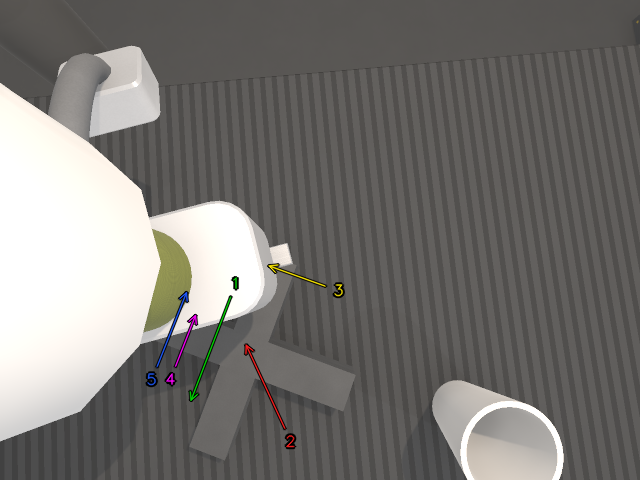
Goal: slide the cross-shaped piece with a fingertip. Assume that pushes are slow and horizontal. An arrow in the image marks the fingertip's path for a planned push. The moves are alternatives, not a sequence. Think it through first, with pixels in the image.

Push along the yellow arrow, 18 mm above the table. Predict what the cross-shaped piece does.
Center of mass: [248, 350]
Path: [325, 286] to [269, 266]
Looking along the push, its line passes 68 mm right of the center of mass.
Pushing on the right turns it counterclockwise.
Answer: It slides, and turns counterclockwise by about 20° (seen from above).

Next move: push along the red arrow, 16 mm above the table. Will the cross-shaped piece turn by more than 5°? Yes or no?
Center of mass: [248, 350]
Path: [284, 428] to [246, 345]
The line of the push goes through the center of mass.
That leaves almost no lever to turn it.
Answer: No
